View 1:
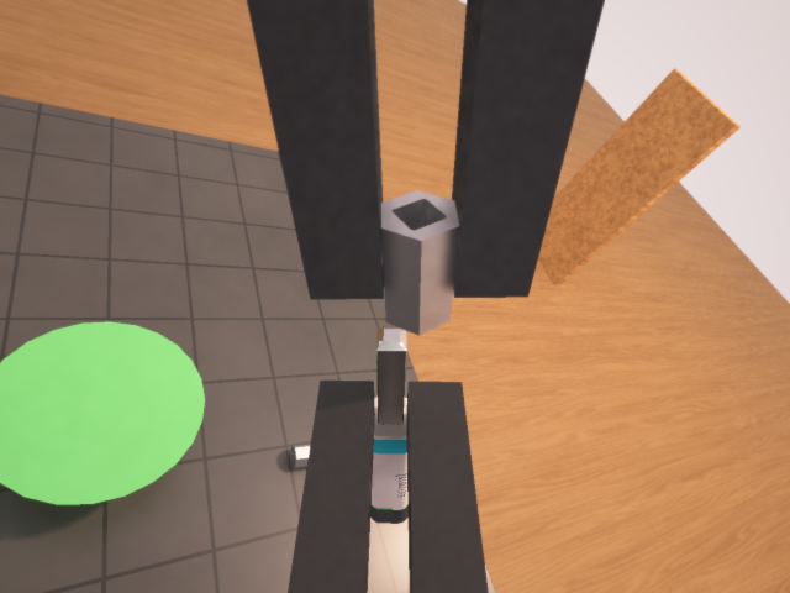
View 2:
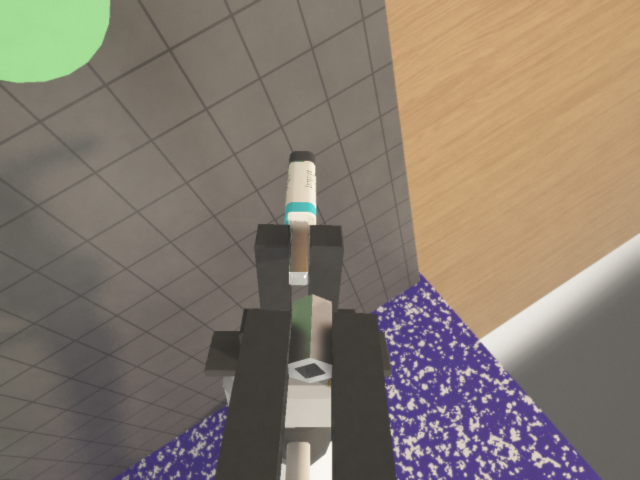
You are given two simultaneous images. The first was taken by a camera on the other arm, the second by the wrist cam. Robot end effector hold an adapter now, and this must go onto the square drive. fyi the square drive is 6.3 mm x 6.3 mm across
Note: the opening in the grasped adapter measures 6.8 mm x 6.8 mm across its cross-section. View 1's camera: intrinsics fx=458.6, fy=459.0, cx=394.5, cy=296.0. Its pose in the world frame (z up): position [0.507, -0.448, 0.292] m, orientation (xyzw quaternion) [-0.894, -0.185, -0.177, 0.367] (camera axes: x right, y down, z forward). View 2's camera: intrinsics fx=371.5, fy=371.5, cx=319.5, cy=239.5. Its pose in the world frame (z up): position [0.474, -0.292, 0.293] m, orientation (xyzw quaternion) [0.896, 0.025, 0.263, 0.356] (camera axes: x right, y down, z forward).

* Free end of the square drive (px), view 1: (391, 335)
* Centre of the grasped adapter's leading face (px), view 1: (417, 309)
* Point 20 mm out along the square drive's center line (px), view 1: (392, 260)
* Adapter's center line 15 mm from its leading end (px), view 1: (418, 248)
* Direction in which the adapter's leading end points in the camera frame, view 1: [0.02, 0.71, 0.70]
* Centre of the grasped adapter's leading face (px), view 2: (312, 307)
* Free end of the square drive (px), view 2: (298, 281)
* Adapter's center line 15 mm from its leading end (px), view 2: (311, 348)
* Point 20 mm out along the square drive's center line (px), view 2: (296, 330)
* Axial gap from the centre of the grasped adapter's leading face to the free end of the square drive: 9.6 mm
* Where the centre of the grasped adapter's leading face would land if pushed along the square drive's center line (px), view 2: (312, 285)
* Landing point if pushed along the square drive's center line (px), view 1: (415, 342)
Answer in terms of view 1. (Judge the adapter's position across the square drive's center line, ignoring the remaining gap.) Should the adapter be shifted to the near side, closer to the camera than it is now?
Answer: No
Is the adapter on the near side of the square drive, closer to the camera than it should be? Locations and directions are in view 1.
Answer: Yes
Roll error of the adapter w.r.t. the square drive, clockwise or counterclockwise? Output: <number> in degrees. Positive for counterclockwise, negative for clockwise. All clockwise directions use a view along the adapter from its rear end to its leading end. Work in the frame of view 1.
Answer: +31
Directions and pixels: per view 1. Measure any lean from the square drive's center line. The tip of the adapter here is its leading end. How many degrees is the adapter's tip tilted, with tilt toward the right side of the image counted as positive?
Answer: 2°
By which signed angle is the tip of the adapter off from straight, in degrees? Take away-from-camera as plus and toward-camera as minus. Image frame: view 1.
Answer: +2°
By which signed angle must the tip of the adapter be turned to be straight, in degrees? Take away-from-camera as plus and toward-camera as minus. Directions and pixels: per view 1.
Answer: -2°
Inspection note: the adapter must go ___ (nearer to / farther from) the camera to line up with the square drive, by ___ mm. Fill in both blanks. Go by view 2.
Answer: Nearer to, 2.0 mm
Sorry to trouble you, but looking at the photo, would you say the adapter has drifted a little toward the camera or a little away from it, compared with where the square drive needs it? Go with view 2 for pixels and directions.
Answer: away
